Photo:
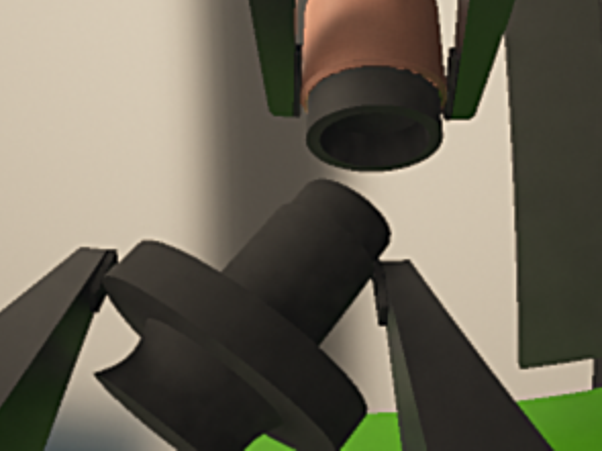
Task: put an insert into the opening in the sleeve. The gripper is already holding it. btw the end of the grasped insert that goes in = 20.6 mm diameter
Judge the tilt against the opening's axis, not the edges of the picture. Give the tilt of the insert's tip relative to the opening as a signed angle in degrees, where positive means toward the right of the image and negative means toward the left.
+33°
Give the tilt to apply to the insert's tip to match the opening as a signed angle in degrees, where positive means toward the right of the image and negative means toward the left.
-33°
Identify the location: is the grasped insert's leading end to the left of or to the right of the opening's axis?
left
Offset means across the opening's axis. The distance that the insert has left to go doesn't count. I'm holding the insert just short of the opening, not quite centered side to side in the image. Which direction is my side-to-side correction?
Rightward.
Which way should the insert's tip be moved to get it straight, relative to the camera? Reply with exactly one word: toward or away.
toward
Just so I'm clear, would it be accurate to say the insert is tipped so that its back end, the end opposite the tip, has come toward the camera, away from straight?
Yes
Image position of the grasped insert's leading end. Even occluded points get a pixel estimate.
(349, 212)
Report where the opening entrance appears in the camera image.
(374, 141)
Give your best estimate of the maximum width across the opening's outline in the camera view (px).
110 px
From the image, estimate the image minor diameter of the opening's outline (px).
54 px
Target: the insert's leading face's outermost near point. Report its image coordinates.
(351, 188)
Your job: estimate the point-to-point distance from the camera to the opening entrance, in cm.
16.7 cm
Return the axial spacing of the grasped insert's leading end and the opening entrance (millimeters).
18.0 mm
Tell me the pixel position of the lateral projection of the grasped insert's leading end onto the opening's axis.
(375, 216)
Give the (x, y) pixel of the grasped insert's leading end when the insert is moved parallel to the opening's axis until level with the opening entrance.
(349, 137)
